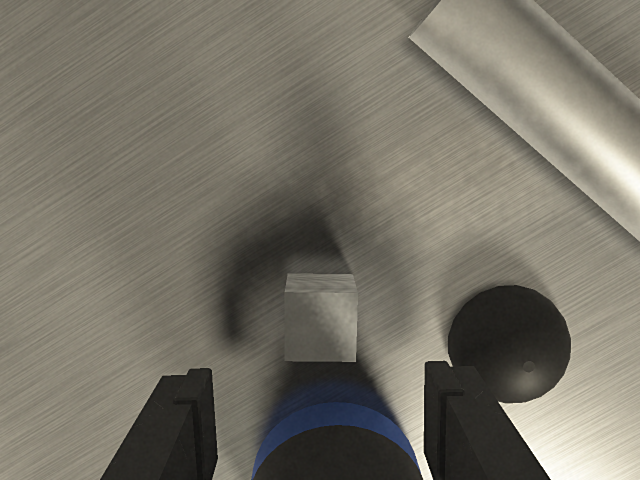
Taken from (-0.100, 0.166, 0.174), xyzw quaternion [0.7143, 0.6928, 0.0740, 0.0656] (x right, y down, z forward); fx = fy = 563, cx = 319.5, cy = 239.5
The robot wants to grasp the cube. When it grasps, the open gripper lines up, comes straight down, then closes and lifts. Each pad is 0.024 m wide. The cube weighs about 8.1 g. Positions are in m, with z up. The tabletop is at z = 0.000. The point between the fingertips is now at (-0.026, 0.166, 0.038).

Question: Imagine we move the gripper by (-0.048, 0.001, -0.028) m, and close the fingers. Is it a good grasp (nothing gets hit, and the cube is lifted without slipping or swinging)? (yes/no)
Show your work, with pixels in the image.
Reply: Open fingertips: (225, 218) and (410, 212)
Their height above the table: 0.009 m
Way in: clear.
Between the pads: nothing. They close 0.008 m to the side of it.
Answer: no
